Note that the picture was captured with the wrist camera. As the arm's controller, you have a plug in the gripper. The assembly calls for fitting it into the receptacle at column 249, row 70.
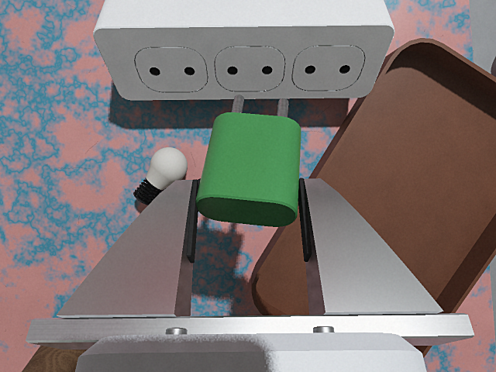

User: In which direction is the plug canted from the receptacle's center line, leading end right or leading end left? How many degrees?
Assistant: right, 7.3°

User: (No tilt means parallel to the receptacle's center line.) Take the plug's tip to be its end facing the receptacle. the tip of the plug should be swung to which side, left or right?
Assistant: left

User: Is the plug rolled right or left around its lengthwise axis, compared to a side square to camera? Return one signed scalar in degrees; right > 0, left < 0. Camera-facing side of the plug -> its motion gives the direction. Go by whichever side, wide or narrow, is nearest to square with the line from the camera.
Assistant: -4.3

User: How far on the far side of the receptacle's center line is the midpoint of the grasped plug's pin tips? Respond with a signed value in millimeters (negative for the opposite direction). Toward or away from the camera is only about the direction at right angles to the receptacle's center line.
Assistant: -20.7

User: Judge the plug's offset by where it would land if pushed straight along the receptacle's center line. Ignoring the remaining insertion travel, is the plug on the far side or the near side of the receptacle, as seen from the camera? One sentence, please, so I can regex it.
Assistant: It is on the near side.

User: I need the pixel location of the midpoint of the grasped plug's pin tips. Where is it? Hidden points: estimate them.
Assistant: (261, 99)

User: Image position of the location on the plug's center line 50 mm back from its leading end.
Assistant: (247, 200)

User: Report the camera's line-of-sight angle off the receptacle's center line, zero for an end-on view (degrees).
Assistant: 39.9°

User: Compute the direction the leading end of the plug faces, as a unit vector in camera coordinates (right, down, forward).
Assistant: [0.12, -0.85, 0.52]

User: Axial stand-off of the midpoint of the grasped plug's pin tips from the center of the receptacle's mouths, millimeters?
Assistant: 43.4 mm

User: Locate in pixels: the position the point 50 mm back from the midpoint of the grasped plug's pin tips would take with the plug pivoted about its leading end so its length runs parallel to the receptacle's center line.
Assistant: (265, 202)

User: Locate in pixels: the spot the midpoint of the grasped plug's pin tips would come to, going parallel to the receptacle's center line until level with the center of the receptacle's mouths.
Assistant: (258, 36)

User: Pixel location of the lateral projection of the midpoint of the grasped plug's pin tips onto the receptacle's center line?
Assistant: (250, 131)
